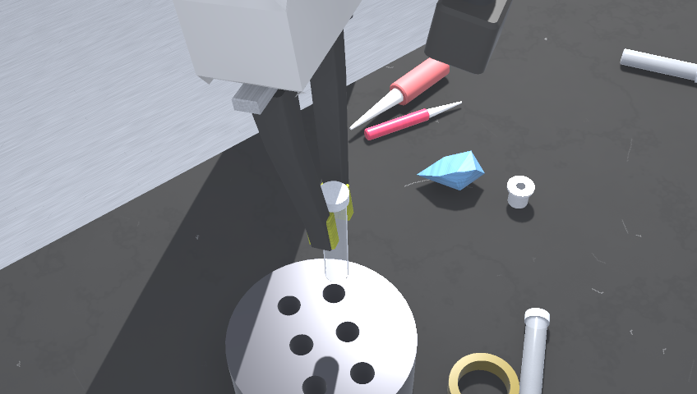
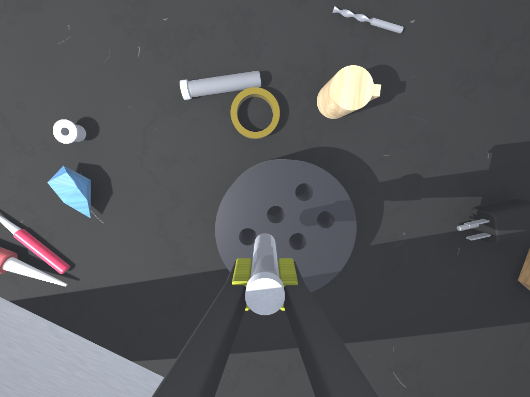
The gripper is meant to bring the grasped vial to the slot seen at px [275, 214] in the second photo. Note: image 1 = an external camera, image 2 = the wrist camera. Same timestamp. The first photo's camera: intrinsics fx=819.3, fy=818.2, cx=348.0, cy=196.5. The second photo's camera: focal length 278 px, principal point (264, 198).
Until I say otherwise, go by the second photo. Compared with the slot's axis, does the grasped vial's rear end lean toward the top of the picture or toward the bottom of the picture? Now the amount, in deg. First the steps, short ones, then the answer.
Tip at (264, 242)
50 mm back along its center line: (264, 280)
If it were straight, that would be at (269, 278)
The difference has a component of 1.6 px toward the bottom of the picture
At about 2.24 px/mm, that's 1.6 / 2.24 = 0.7 mm
Its rear end leans asin(0.7 / 50) = 1° that way, so its tip points toward the top of the picture
Answer: down, 1°
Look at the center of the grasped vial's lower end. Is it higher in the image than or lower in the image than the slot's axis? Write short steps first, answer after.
Tip at (264, 242), slot at (275, 214)
Gap along the axis ≈ 38.6 mm
Pushed straight in, it lands at (262, 226)
Its miss has a component of 12.0 px toward the bottom of the picture
Scale that way ≈ 1.33 px/mm
Offset = 12.0 / 1.33 = 9.0 mm
Answer: lower
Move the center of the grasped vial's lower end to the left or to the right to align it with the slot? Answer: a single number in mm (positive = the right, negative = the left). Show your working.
Tip at (264, 242), slot at (275, 214)
Gap along the axis ≈ 38.6 mm
Pushed straight in, it lands at (262, 226)
Its miss has a component of 12.8 px to the left
Scale that way ≈ 1.36 px/mm
Offset = 12.8 / 1.36 = 9.4 mm
Answer: +9.4
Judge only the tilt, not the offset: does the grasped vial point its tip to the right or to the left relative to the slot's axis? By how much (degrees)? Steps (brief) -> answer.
Tip at (264, 242)
50 mm back along its center line: (264, 280)
If it were straight, that would be at (269, 278)
The difference has a component of 4.6 px to the left
At about 2.36 px/mm, that's 4.6 / 2.36 = 1.9 mm
Its rear end leans asin(1.9 / 50) = 2° that way, so its tip points to the right
Answer: right, 2°
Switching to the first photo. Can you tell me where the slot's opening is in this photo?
(347, 331)
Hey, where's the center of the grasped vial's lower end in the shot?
(336, 274)
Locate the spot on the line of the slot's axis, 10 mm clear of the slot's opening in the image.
(347, 322)
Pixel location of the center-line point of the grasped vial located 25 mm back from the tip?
(335, 244)
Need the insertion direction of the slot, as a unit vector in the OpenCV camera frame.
[0.02, 0.64, 0.77]
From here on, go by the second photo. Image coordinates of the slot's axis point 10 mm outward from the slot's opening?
(276, 217)
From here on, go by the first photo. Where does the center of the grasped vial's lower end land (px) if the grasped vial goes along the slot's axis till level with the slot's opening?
(338, 313)
